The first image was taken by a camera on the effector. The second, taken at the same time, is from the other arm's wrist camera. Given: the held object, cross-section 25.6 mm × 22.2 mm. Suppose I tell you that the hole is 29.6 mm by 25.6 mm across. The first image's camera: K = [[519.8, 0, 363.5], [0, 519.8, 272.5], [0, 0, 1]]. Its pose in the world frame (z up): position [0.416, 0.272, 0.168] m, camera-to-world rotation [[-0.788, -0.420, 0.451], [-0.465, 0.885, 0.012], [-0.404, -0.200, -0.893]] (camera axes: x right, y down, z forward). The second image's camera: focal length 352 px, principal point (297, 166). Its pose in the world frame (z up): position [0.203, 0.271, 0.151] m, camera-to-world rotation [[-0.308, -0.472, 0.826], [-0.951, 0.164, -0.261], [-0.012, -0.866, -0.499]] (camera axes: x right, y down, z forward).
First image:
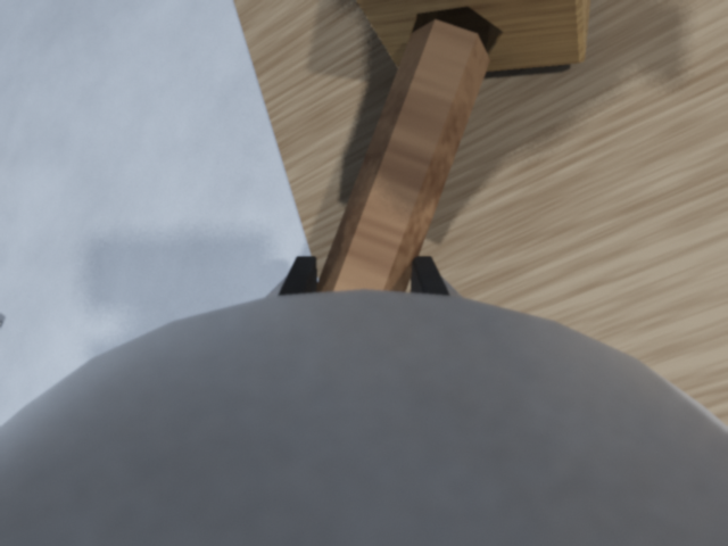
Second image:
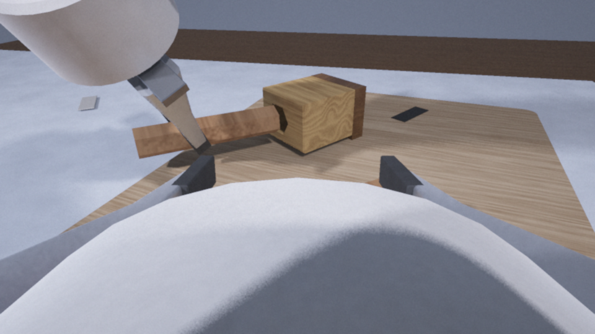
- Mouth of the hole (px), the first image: (453, 37)
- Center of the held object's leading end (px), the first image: (450, 46)
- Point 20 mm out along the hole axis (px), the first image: (444, 97)
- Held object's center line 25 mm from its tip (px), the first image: (423, 120)
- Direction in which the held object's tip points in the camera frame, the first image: [0.35, -0.94, 0.07]
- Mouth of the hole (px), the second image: (277, 119)
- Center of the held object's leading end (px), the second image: (274, 118)
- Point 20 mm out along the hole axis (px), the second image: (259, 124)
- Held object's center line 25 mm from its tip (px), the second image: (248, 123)
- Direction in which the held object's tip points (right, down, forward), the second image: [0.89, -0.22, 0.39]
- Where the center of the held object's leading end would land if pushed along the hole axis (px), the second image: (277, 117)
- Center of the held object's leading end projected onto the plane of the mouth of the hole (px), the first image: (452, 35)

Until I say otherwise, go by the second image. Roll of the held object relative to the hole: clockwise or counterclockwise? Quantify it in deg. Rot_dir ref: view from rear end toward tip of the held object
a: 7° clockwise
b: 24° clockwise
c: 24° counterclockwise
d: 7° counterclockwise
b

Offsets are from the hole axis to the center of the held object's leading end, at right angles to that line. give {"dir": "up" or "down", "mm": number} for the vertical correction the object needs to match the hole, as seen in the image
{"dir": "down", "mm": 1.0}

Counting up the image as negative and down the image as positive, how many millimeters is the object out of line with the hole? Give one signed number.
-1.0 mm

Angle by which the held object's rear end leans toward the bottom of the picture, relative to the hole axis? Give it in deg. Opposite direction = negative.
-6

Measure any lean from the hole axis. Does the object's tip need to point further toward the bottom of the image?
No

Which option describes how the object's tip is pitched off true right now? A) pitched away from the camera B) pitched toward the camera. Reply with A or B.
B
